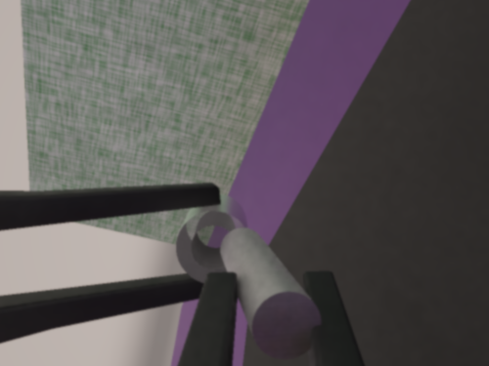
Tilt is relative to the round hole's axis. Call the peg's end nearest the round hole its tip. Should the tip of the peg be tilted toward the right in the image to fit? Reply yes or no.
yes
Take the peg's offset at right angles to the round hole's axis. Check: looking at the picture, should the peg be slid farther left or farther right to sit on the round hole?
Farther left
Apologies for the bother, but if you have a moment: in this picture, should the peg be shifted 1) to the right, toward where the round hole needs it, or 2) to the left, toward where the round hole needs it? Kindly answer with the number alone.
2
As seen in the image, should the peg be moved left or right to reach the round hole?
Left
